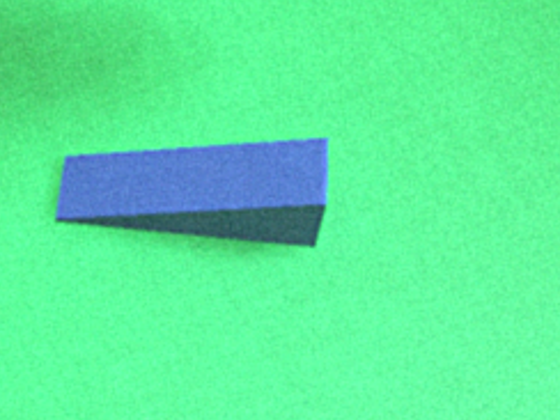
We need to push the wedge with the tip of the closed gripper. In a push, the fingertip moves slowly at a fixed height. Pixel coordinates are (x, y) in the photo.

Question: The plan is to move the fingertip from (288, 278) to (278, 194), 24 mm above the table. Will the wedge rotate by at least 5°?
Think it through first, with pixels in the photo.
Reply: In the photo, it goes mostly up.
The center of mass is at (225, 191). Projected to the push's height, it's at (228, 175).
The push's line passes right of the center of mass.
Pushing up, right of the center of mass, turns it counterclockwise.
Answer: Yes.
